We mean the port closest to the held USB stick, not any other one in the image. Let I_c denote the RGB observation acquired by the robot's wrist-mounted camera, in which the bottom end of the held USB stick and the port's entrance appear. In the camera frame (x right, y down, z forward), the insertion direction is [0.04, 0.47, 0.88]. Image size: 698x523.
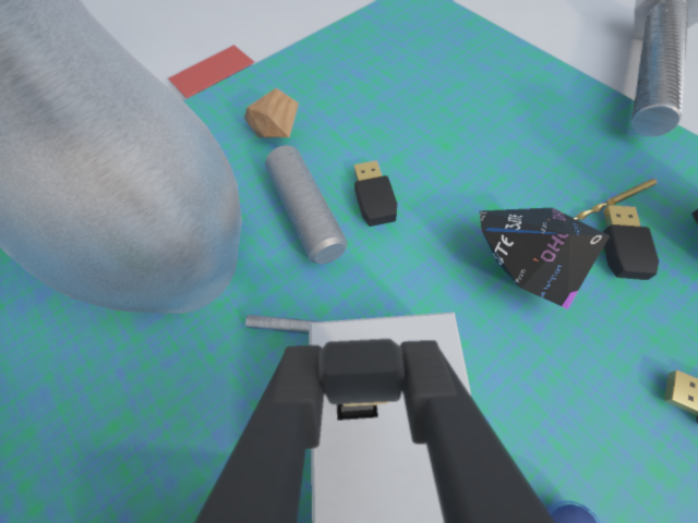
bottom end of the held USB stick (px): (365, 396)
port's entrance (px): (357, 410)
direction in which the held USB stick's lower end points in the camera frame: [0.07, 0.52, 0.85]
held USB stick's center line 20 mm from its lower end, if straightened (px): (365, 381)
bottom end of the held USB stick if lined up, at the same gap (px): (356, 402)
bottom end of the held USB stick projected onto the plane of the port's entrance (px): (365, 404)
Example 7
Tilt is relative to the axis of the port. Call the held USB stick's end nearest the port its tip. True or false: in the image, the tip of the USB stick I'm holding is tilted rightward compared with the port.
True
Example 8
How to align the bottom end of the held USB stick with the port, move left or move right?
left
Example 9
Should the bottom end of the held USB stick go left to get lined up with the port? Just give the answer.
yes
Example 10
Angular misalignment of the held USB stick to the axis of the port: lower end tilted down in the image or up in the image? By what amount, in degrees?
3.0 degrees down
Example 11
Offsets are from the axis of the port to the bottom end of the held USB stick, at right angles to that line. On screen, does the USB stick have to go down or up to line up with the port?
Down
